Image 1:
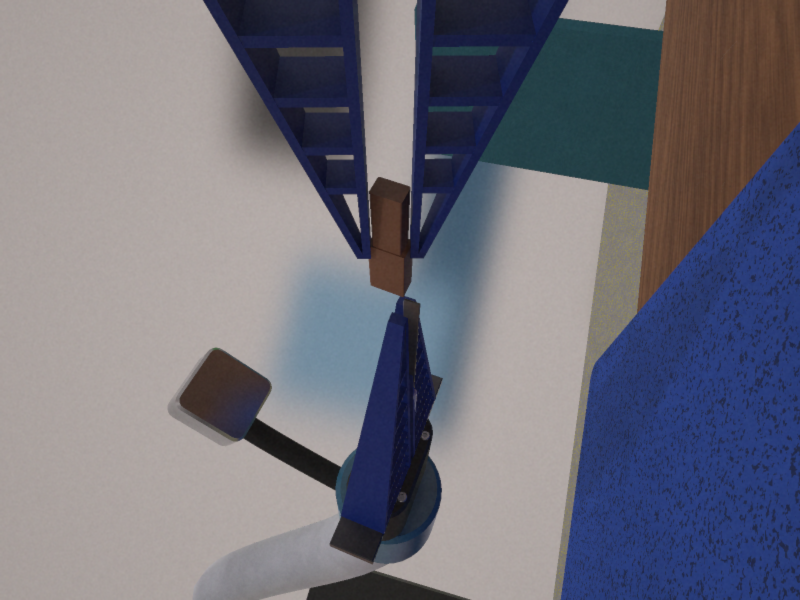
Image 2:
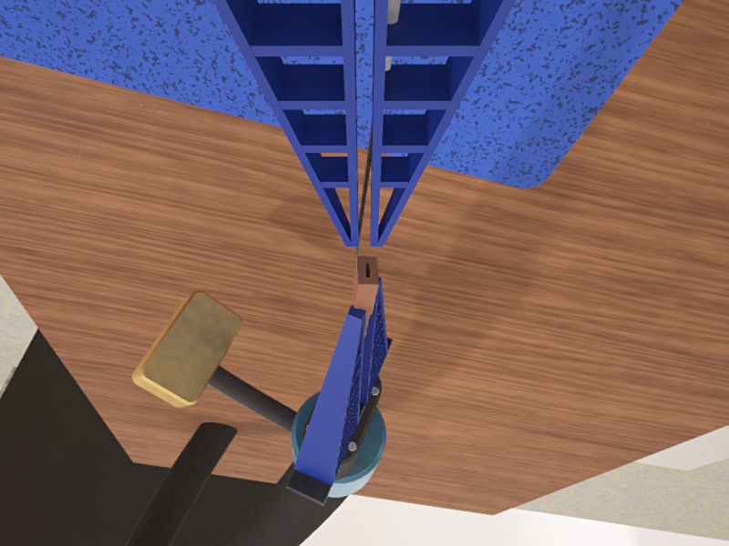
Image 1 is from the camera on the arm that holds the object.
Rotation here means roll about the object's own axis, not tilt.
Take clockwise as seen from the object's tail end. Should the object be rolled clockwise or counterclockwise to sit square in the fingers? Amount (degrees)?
24.1° counterclockwise
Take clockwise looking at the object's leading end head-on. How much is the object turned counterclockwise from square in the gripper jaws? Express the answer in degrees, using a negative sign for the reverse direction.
24.1
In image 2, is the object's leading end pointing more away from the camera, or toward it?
toward
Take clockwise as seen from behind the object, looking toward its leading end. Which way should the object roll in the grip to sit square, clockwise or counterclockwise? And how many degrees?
24.1° counterclockwise
